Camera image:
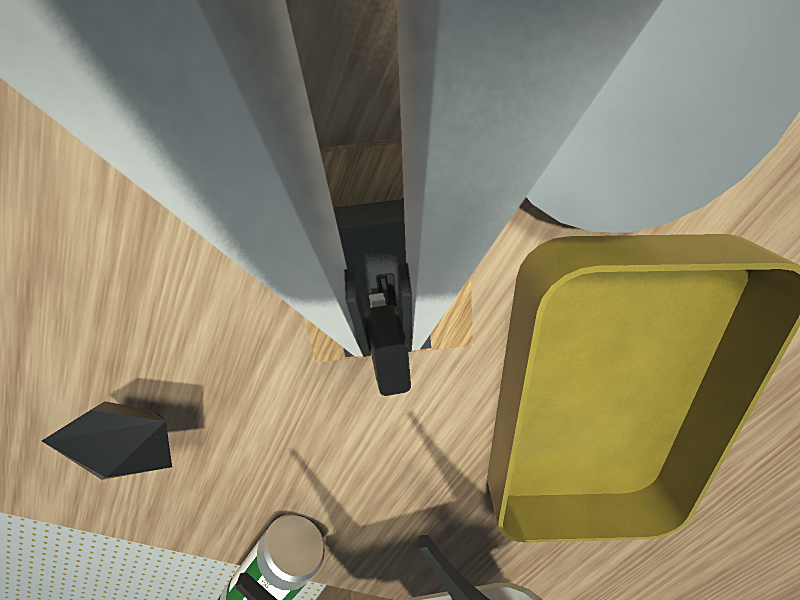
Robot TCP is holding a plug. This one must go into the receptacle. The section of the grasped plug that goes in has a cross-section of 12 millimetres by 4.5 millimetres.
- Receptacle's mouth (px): (387, 291)
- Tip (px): (378, 309)
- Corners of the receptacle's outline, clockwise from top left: (377, 276), (392, 274), (397, 306), (382, 308)
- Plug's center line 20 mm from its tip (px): (386, 344)
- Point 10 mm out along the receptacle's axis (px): (387, 306)
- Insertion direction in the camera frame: [-0.02, -0.49, 0.87]
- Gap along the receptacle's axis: 10.0 mm
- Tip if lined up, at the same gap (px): (387, 306)
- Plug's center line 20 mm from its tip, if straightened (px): (376, 346)
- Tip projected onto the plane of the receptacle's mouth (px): (378, 294)
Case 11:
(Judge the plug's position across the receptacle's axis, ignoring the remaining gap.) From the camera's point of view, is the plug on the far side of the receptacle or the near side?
The far side
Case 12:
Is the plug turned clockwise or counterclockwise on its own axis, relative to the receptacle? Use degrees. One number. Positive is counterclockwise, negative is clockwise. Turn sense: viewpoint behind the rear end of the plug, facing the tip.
-2
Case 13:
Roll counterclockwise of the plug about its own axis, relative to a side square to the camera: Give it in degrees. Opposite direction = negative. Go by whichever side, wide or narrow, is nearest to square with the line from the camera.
-6
